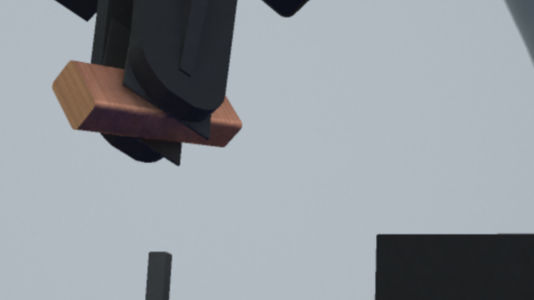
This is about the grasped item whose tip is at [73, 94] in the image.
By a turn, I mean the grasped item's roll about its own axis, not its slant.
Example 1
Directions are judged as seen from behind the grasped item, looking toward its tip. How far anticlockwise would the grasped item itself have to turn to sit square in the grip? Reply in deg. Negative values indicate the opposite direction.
7
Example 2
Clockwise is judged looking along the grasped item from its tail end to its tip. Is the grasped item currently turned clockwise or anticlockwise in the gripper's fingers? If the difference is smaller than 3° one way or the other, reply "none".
Clockwise
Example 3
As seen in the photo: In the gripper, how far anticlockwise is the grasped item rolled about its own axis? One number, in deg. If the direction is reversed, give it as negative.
7
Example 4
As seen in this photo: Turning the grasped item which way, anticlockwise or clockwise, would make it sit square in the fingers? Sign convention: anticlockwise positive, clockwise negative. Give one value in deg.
-7
